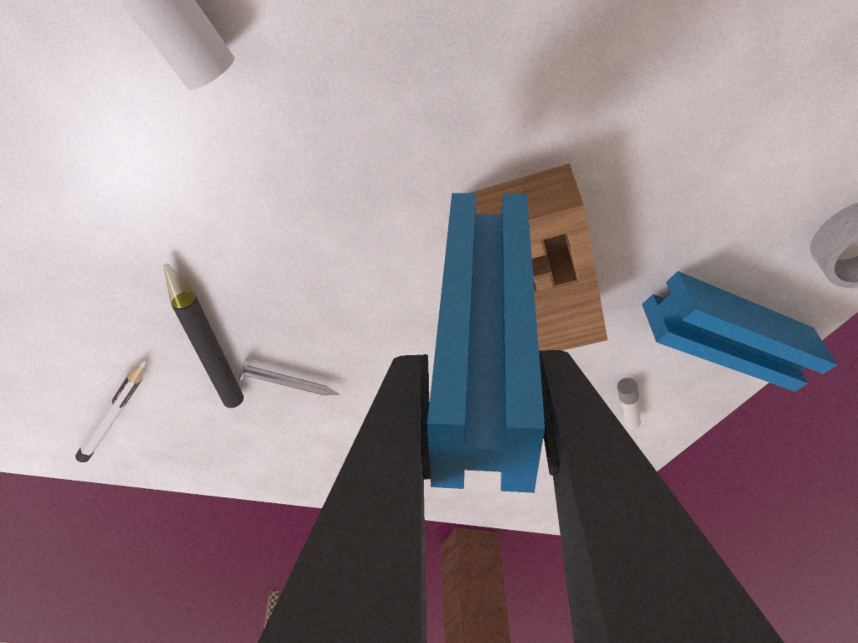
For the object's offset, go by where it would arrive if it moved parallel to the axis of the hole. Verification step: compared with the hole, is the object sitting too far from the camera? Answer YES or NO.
NO
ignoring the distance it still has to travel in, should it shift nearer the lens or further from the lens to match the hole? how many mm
further from the lens, 33 mm
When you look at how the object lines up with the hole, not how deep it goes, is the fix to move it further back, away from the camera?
Yes
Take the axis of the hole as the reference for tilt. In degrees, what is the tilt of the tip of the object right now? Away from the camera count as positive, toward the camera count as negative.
+6.7°
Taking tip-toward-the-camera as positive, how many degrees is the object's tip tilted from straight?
-6.7 degrees
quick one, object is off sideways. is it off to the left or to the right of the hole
to the left
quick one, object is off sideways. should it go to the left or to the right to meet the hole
to the right
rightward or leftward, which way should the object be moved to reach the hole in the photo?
rightward
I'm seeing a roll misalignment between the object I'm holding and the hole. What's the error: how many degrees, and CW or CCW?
16.8° CW
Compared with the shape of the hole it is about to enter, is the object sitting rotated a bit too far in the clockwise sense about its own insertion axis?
Yes
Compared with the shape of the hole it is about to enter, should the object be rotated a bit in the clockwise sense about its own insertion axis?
No
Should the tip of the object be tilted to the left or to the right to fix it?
The tip should be tilted to the left.
